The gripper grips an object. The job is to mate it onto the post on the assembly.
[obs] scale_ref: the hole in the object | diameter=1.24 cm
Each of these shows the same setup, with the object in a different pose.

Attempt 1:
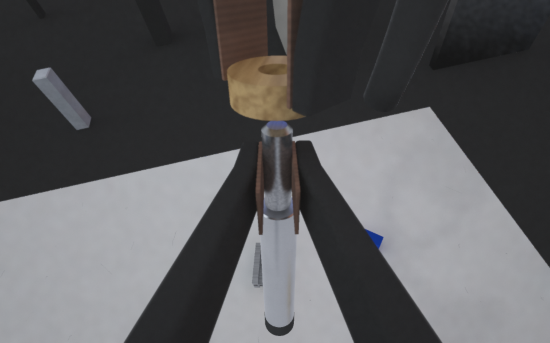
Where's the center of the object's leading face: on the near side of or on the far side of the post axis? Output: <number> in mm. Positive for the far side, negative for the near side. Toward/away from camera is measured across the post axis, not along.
0.0

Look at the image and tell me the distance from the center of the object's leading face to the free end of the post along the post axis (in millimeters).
9.5

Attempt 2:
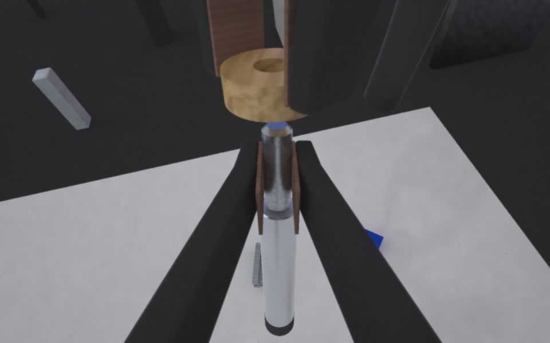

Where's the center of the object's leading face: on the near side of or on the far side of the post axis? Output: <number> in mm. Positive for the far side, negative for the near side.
-5.2

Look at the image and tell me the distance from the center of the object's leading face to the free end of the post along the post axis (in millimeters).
12.6

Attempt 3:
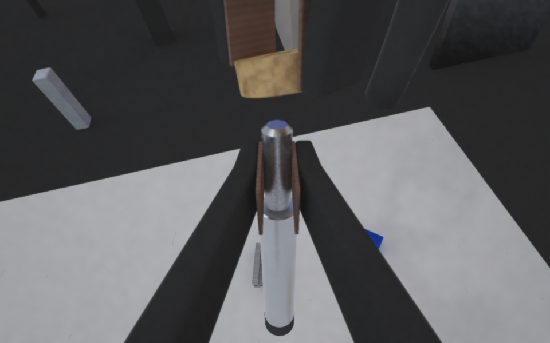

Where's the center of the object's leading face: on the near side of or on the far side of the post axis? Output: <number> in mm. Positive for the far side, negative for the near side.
+0.8

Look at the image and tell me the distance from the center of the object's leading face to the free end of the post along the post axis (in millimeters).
14.2
